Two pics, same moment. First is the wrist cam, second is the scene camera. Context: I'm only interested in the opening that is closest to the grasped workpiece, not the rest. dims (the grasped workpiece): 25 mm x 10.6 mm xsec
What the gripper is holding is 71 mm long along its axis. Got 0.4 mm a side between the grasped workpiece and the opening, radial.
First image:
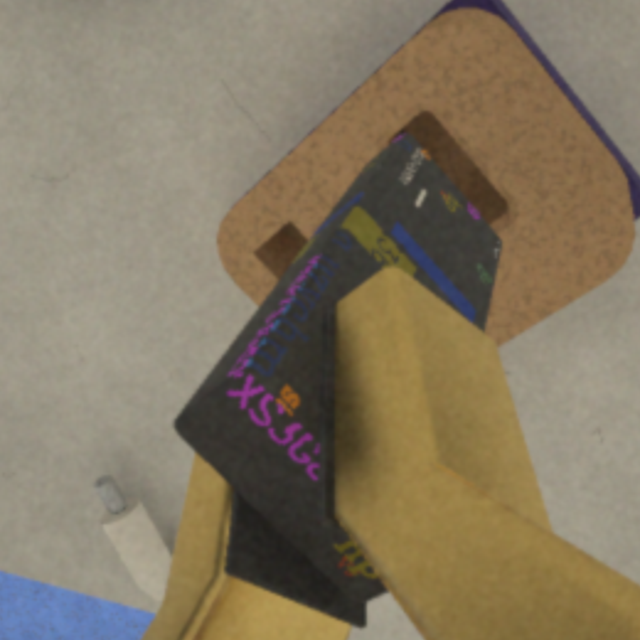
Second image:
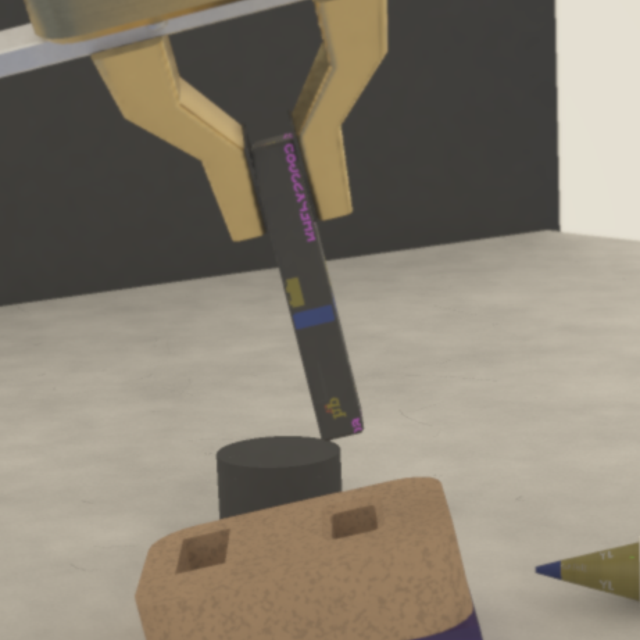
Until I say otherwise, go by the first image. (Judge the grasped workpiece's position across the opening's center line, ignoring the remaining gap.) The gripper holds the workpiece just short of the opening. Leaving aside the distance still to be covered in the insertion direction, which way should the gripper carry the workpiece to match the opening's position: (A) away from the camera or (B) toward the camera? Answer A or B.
A

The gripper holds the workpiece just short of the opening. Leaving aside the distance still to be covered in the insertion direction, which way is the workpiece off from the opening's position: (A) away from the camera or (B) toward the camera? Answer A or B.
B
